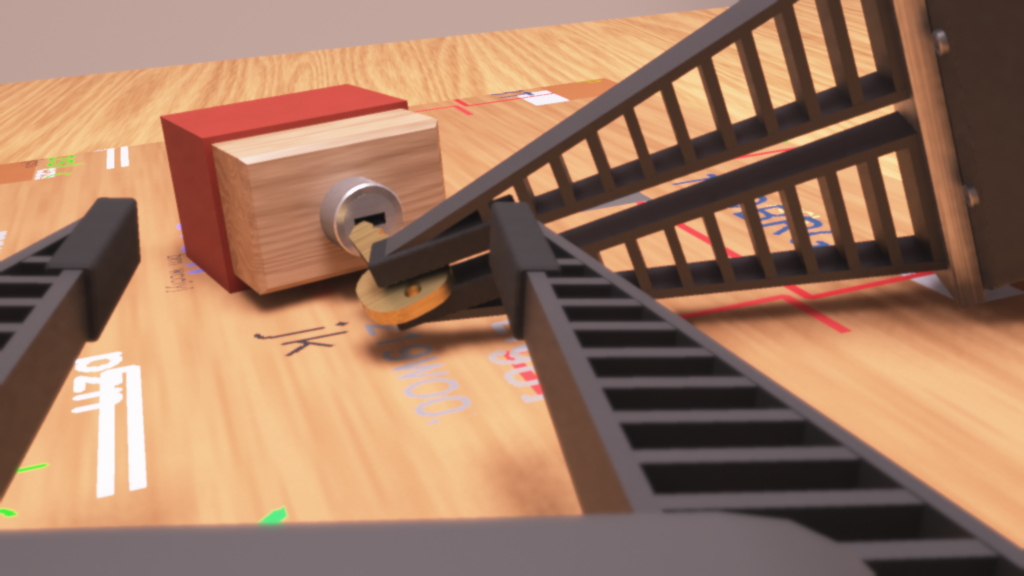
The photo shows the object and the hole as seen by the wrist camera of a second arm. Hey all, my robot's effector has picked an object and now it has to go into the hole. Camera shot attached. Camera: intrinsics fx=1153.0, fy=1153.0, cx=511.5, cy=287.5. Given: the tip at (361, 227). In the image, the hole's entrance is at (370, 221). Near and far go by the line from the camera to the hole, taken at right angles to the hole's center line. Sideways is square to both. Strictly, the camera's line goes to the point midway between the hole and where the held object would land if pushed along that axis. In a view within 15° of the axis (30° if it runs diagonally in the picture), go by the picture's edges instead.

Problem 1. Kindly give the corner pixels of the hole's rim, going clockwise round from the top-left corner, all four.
(353, 218), (384, 211), (386, 223), (355, 230)
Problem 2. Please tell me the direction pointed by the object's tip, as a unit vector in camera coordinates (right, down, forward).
[-0.42, -0.45, 0.79]
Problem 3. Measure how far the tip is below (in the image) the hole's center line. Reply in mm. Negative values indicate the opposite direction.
2
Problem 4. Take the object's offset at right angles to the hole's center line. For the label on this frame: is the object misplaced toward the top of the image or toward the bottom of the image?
Bottom
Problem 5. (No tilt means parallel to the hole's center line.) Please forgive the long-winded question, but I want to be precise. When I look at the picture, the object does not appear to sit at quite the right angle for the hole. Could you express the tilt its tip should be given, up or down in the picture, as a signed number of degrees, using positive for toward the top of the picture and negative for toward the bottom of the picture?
-12°
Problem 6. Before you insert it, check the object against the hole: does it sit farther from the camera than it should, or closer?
Closer
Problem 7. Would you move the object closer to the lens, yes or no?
No
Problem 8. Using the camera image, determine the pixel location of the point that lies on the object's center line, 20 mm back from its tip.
(389, 263)
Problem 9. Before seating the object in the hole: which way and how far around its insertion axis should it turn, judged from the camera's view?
clockwise 18°
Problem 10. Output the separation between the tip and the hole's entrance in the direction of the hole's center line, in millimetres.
4
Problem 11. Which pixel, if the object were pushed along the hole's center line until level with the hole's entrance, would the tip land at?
(354, 224)
